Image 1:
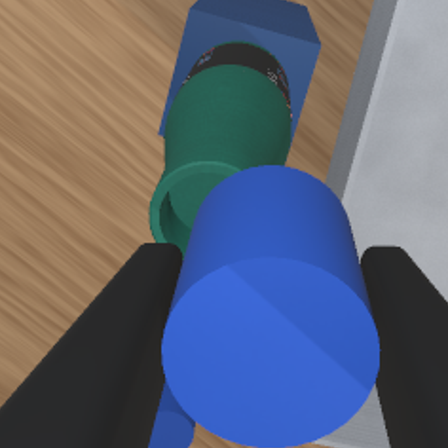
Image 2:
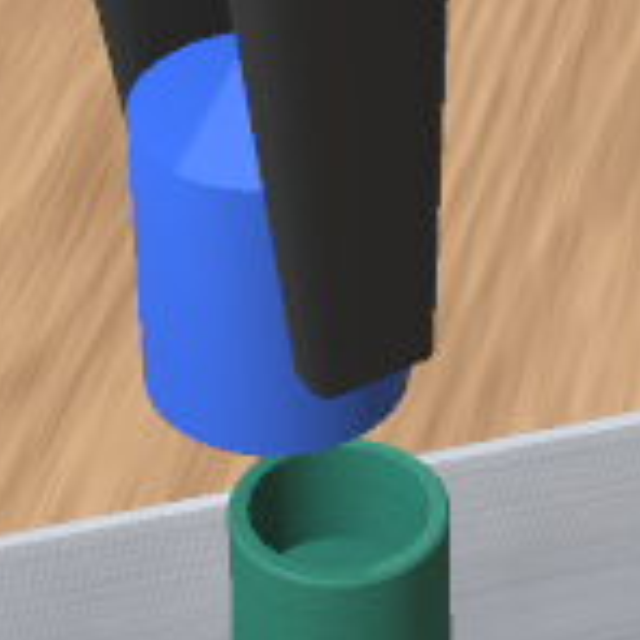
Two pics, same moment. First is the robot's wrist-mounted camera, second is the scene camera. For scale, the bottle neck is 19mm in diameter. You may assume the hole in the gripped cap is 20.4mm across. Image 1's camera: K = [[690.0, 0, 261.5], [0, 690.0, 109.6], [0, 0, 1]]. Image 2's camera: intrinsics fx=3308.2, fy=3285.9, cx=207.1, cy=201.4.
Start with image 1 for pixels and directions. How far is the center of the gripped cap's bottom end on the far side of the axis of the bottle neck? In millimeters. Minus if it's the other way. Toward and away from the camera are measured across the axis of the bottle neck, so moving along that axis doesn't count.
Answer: -1.7
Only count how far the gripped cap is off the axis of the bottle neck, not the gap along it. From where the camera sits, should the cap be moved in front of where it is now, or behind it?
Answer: behind
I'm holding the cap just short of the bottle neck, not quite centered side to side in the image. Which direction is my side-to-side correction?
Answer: Leftward.
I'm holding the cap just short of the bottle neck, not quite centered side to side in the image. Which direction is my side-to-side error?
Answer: Rightward.
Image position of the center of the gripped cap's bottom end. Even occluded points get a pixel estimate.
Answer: x=271, y=239
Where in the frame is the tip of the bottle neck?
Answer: x=208, y=219
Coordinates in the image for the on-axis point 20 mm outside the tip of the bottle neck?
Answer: x=194, y=283
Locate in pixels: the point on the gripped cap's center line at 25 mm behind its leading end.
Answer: x=270, y=340
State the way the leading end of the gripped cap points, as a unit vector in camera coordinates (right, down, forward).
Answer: [0.02, -0.26, 0.97]
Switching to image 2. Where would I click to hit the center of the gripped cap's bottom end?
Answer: x=276, y=372
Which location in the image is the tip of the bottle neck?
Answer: x=338, y=506
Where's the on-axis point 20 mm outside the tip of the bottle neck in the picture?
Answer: x=334, y=324
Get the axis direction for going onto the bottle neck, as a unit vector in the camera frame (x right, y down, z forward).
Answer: [0.04, 0.80, 0.59]
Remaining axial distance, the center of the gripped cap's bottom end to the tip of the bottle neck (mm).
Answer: 8.1 mm
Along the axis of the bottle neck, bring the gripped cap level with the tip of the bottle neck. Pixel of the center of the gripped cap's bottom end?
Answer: x=279, y=443
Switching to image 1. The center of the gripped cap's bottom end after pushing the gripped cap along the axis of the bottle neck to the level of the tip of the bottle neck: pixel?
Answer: x=272, y=216
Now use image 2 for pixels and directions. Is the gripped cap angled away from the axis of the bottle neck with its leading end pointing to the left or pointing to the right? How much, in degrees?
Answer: 0°
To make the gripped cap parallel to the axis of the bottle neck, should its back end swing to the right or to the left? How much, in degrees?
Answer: 0°
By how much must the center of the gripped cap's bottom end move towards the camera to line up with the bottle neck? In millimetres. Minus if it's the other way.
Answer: 8.5
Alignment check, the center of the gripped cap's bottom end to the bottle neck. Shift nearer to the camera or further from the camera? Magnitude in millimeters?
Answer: nearer, 8.5 mm
